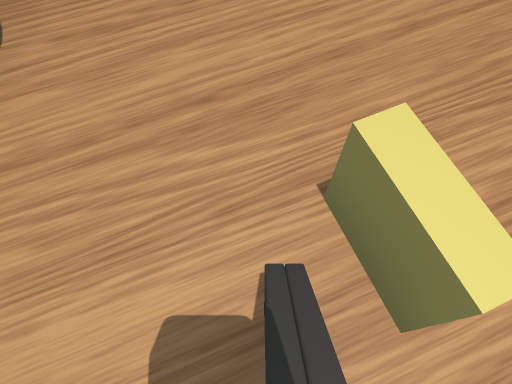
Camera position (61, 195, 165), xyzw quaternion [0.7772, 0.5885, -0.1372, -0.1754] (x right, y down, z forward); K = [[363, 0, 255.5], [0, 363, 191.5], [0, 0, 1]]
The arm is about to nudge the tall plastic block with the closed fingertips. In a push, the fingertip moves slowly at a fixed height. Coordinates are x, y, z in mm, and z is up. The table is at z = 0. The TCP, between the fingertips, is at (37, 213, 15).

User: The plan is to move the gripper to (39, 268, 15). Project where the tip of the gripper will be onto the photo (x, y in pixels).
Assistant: (412, 258)

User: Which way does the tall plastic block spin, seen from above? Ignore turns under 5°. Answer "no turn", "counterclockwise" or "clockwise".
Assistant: counterclockwise

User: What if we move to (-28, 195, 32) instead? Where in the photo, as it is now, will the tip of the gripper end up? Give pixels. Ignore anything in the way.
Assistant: (202, 146)

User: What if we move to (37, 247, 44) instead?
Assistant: (382, 245)

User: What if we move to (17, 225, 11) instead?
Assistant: (295, 237)

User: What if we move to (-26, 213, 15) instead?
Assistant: (244, 160)

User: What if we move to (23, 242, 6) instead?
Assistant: (335, 245)

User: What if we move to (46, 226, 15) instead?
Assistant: (322, 301)
